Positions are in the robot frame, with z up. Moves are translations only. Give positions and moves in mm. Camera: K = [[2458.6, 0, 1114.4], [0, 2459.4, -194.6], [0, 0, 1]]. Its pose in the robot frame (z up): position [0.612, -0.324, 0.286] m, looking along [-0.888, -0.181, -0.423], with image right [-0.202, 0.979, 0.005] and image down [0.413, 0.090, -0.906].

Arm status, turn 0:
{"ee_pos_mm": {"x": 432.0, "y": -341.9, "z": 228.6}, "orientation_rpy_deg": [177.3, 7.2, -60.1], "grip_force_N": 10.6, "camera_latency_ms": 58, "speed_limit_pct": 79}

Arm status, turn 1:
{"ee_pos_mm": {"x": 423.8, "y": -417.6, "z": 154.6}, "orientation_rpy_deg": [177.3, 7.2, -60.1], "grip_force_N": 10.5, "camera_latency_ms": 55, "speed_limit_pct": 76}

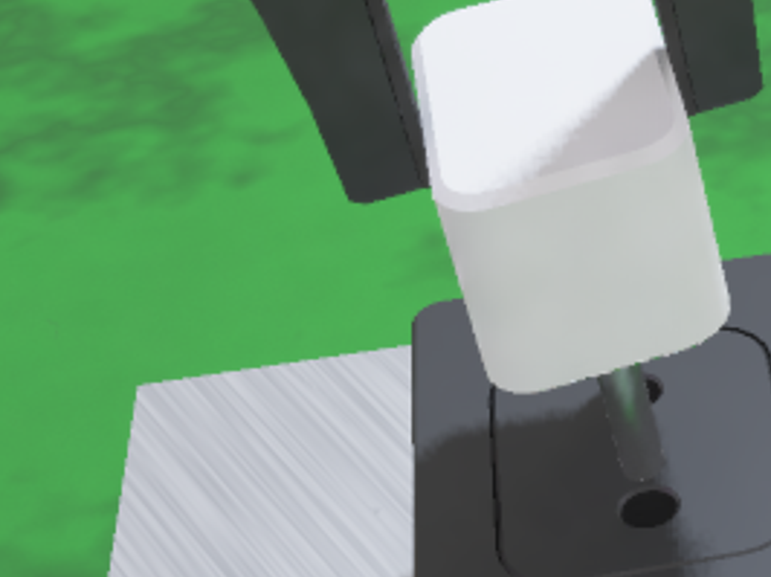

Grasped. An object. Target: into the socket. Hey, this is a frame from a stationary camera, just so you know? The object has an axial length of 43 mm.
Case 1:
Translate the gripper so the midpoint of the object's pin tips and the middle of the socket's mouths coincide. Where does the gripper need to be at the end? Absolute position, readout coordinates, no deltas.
{"x": 424.0, "y": -416.7, "z": 149.8}
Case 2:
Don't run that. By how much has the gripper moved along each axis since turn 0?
{"x": -8.2, "y": -75.7, "z": -74.0}
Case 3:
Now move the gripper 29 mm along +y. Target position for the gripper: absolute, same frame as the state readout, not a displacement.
{"x": 423.8, "y": -388.6, "z": 154.6}
